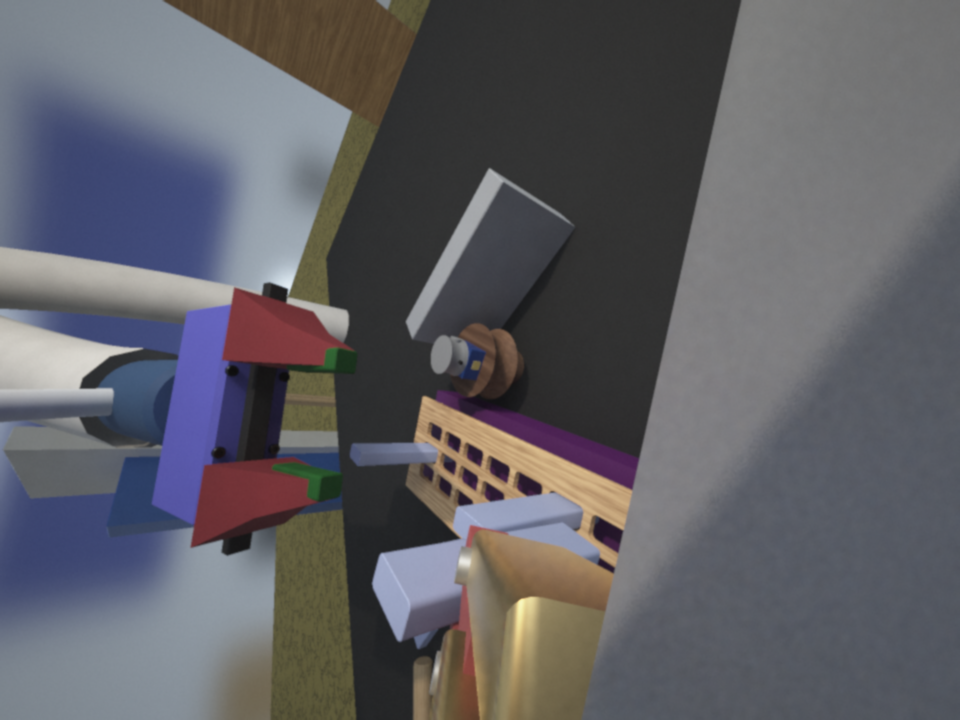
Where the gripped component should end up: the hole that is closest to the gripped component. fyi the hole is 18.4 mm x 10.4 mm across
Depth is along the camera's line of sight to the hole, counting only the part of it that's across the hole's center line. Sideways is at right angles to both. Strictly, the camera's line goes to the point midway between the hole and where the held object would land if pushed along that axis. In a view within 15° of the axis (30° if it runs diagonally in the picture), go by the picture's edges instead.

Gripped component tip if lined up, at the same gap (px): [571, 550]
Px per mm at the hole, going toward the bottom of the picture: 3.1
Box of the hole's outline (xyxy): [587, 512, 637, 566]
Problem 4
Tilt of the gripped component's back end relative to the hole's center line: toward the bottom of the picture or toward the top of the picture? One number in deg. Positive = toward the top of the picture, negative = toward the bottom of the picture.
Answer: 1.8
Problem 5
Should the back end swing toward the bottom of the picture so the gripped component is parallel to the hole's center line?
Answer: Yes
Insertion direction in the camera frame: [0.77, 0.13, 0.62]
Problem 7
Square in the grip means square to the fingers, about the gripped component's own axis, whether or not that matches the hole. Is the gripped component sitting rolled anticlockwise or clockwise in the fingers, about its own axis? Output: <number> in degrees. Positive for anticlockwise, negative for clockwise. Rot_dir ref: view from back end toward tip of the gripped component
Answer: -4.6
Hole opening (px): [610, 538]
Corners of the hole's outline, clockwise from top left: [592, 512], [637, 537], [630, 566], [587, 538]
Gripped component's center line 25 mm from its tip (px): [523, 560]
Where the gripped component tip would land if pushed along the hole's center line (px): [615, 534]
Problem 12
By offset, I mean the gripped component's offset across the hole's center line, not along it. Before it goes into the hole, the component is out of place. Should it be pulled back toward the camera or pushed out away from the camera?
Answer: Pushed out
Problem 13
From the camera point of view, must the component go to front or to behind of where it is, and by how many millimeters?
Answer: To behind, 2.5 mm
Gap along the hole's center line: 24.1 mm
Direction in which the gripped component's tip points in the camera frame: [0.77, 0.17, 0.61]
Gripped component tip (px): [576, 547]
